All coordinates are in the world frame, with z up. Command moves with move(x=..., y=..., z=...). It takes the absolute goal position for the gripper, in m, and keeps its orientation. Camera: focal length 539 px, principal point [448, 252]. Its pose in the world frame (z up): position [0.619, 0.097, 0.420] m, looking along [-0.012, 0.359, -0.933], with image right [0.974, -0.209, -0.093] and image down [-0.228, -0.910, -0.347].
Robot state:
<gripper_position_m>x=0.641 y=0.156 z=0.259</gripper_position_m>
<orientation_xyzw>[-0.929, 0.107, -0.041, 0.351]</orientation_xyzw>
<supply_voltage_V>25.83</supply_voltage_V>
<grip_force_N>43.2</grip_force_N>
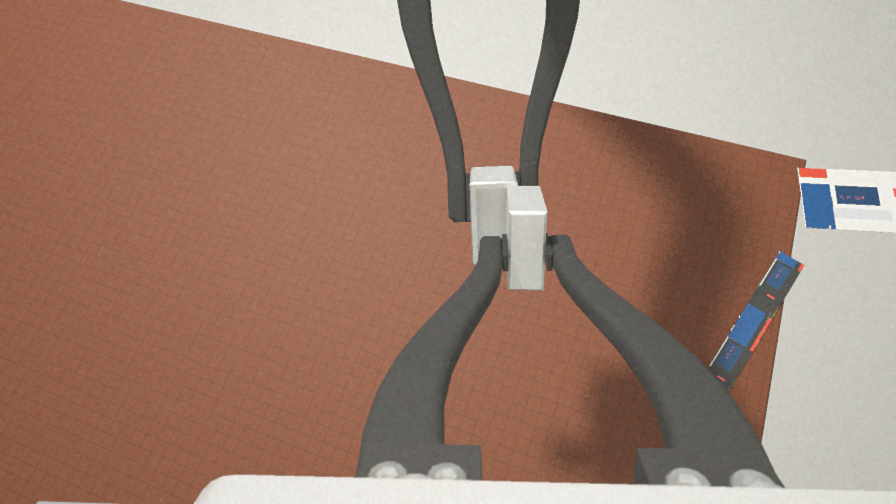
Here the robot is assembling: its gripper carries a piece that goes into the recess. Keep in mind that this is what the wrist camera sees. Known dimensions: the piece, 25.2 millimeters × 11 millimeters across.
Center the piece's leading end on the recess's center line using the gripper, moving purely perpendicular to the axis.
move(x=0.631, y=0.157, z=0.258)
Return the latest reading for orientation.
[-0.929, 0.107, -0.041, 0.351]
